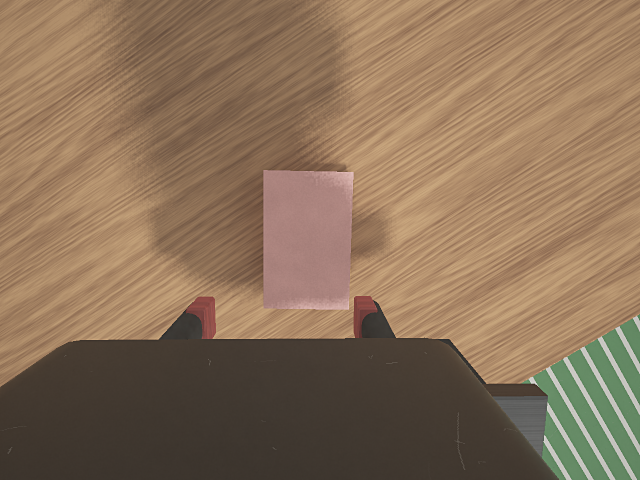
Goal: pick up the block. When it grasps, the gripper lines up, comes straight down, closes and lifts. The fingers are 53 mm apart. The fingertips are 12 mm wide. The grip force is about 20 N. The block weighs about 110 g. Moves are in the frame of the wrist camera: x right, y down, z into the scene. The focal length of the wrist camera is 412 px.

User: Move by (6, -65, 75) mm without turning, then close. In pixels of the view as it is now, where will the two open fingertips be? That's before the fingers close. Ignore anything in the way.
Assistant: (259, 176) and (353, 177)

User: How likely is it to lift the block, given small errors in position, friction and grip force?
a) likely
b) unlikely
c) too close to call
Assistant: a

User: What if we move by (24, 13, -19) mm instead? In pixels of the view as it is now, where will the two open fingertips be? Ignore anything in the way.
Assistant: (272, 364) and (429, 363)

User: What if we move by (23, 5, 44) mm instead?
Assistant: (285, 310) and (392, 309)

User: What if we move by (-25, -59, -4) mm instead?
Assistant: (146, 160) and (288, 161)

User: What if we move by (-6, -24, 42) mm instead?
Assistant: (225, 249) and (333, 249)
